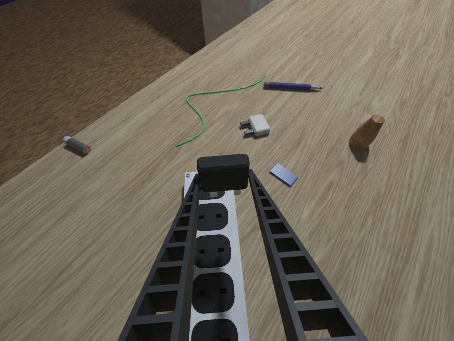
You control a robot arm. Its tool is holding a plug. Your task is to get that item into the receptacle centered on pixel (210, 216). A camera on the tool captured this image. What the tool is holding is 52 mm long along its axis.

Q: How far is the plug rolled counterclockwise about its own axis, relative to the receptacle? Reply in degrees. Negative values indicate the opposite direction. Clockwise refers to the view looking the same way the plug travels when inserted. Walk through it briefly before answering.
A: Across its tip, its midline runs from (210, 195) to (240, 192)
Matched to the receptacle, that would run from (210, 195) to (240, 192)
So it's rolled about 0°
So: 0
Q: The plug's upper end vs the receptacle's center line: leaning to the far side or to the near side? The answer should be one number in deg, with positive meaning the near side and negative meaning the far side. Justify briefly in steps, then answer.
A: If it were straight, the plug would be seen about 24° from end-on
It's seen about 29° from end-on
Its upper end leans 29 - 24 = 5° to the far side, so its tip points to the near side
So: -5
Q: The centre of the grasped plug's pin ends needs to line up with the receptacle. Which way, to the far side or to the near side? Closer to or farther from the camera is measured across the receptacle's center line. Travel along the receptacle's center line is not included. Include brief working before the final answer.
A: Tip at (225, 194), receptacle at (210, 216)
Gap along the axis ≈ 69.5 mm
Pushed straight in, it lands at (227, 216)
Its miss has a component of 3.8 px to the near side
Scale that way ≈ 0.78 px/mm
Offset = 3.8 / 0.78 = 4.9 mm
So: Far side
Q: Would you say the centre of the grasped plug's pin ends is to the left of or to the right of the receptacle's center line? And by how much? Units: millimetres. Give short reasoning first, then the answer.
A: Tip at (225, 194), receptacle at (210, 216)
Gap along the axis ≈ 69.5 mm
Pushed straight in, it lands at (227, 216)
Its miss has a component of 16.4 px right
Scale that way ≈ 0.79 px/mm
Offset = 16.4 / 0.79 = 20.8 mm
So: Right, 20.8 mm
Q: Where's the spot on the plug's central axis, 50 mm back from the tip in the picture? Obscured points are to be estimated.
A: (222, 162)
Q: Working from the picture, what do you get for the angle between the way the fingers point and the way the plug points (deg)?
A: 68 degrees
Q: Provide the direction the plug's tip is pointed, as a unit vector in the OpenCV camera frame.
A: [0.04, 0.60, 0.80]
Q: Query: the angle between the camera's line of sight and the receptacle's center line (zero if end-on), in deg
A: 19 degrees
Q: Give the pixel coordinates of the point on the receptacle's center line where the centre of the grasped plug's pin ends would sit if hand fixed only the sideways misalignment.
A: (203, 193)
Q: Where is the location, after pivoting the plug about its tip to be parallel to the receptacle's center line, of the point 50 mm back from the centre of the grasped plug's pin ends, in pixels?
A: (223, 166)
